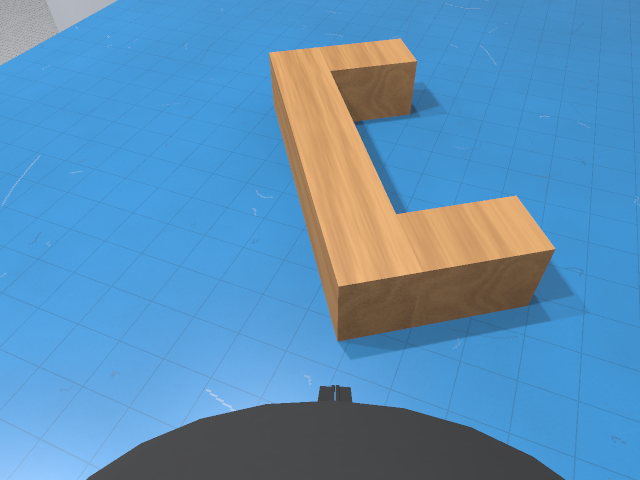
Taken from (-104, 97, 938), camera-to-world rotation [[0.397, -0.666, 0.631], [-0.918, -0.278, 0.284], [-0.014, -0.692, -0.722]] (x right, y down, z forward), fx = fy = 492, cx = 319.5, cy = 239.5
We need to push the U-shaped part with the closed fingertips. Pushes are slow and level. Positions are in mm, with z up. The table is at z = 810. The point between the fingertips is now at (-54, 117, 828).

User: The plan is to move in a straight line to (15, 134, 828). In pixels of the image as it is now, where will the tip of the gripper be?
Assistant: (366, 198)

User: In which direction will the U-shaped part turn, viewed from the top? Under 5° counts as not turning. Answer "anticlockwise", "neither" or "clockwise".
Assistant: neither
